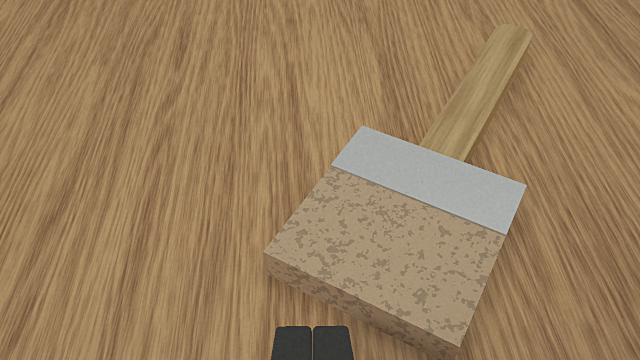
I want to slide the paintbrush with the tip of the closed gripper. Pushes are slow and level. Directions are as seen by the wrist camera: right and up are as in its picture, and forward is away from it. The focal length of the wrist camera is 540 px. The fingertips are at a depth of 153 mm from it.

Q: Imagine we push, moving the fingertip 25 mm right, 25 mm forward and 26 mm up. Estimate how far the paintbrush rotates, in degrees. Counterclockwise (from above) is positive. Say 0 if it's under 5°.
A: 0

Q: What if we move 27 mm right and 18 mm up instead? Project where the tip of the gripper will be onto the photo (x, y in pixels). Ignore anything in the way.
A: (407, 291)

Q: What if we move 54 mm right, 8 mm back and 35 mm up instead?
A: (512, 233)
